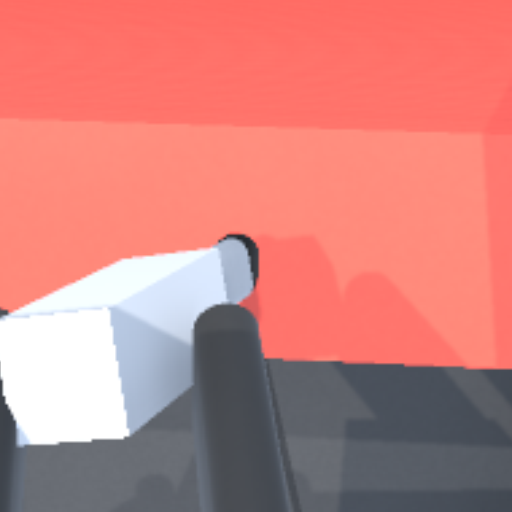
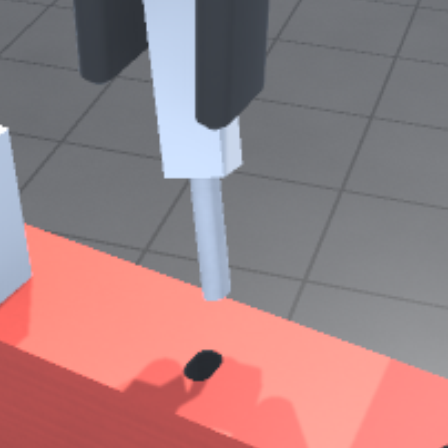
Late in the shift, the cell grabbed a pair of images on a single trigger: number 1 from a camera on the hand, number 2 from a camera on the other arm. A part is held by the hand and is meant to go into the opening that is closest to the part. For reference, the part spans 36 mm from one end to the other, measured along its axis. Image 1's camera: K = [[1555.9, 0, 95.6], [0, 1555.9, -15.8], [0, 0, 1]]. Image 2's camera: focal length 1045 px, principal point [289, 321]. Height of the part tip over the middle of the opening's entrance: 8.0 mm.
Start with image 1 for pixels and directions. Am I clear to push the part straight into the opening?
Not yet. Swing the part's rear end 15 degrees right and 16 degrees farther from the camera, pivoting on its tip. Turn it 13 degrees clockwise, as seen from its rear end. Move the part 3.6 mm farther from the camera. Then guide it straight in.
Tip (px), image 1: [234, 268]
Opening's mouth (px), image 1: [236, 265]
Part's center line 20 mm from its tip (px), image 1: [151, 320]
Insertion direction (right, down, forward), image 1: [0.09, -0.28, 0.96]
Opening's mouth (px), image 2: [203, 365]
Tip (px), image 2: [217, 294]
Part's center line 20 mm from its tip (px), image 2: [198, 118]
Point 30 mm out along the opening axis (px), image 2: [196, 141]
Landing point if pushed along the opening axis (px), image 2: [218, 346]
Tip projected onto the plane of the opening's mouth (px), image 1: [235, 223]

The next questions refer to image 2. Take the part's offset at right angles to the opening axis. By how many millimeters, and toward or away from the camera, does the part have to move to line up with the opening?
3.1 mm toward the camera.

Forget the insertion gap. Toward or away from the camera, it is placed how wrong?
Too far away from the camera

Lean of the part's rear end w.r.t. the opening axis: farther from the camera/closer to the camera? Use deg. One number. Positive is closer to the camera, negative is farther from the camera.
-21

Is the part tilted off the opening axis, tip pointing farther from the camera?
No
